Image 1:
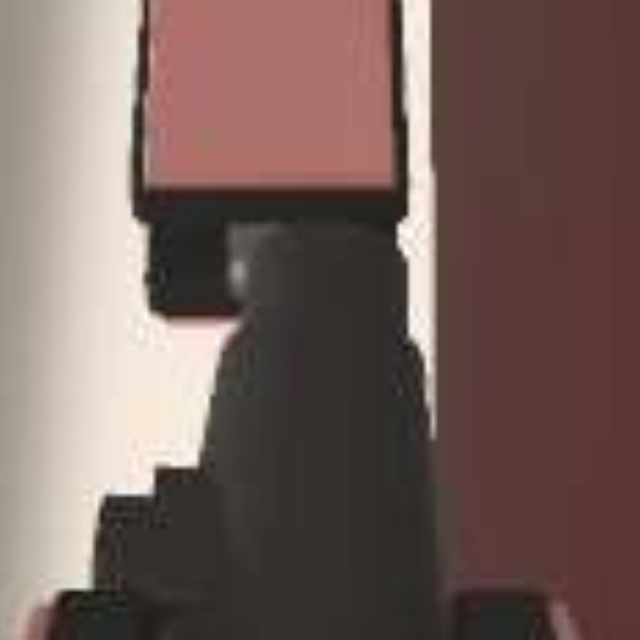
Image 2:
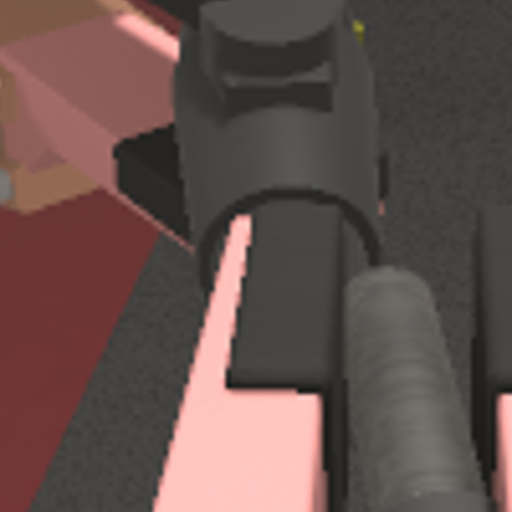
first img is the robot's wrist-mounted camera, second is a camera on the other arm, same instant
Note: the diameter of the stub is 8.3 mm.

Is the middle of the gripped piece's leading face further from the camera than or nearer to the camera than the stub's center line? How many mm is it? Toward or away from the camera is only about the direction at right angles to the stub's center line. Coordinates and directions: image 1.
Nearer, 7.4 mm

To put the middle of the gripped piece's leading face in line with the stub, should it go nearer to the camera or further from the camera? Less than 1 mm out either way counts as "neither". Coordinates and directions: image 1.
Further

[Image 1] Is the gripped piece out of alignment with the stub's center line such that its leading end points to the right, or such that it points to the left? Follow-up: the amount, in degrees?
Right, 3.1°
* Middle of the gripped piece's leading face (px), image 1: x=327, y=269
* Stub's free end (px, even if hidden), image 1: x=271, y=294
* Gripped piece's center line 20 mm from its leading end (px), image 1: x=316, y=465
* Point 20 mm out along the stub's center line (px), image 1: x=269, y=480
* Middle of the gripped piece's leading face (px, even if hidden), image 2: x=296, y=331
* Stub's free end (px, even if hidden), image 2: x=381, y=296
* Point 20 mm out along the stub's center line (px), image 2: x=356, y=183
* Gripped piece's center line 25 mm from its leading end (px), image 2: x=281, y=180
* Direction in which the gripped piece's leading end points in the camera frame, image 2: [0.12, 0.41, -0.91]
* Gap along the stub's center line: 2.9 mm
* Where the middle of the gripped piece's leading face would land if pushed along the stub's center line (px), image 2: x=298, y=350
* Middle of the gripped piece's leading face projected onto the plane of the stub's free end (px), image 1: x=327, y=243
